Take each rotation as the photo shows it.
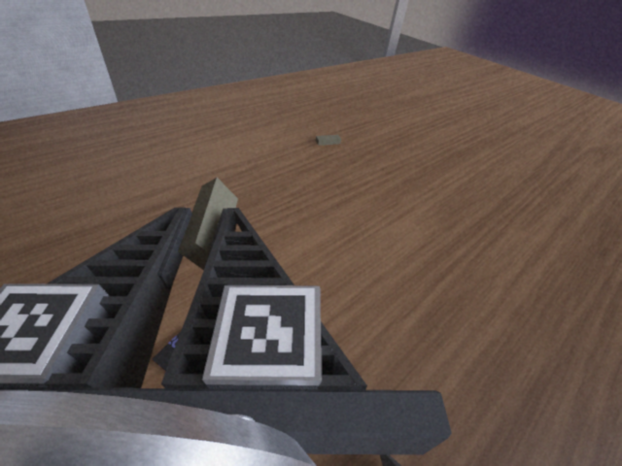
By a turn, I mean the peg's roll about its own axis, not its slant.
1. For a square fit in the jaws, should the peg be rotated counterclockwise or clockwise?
Clockwise
